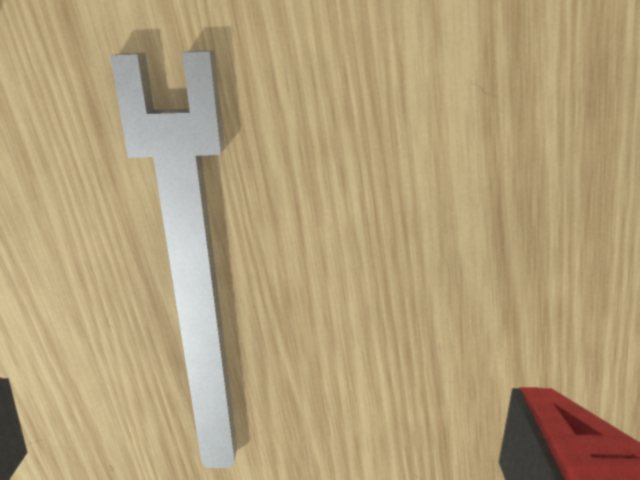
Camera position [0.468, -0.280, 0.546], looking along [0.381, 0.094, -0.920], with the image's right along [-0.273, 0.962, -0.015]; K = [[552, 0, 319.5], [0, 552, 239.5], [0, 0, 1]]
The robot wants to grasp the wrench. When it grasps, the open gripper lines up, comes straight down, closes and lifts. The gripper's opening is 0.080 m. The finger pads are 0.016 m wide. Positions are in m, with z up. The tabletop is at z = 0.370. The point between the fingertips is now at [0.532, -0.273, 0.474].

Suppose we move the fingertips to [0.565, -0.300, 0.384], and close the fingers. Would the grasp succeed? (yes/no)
no

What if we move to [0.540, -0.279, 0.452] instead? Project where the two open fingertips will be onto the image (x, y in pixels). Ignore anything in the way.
[43, 367] and [430, 374]
